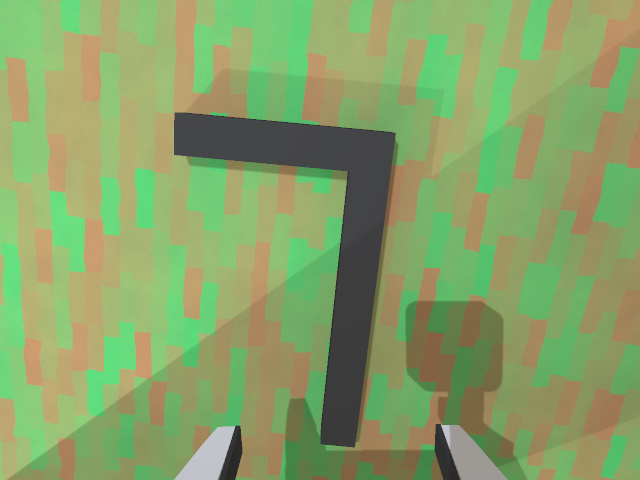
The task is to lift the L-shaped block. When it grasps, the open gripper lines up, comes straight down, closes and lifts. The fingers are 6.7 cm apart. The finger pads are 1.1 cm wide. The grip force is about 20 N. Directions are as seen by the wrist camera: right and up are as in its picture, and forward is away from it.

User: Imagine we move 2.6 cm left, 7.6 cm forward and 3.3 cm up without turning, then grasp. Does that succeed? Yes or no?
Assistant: No
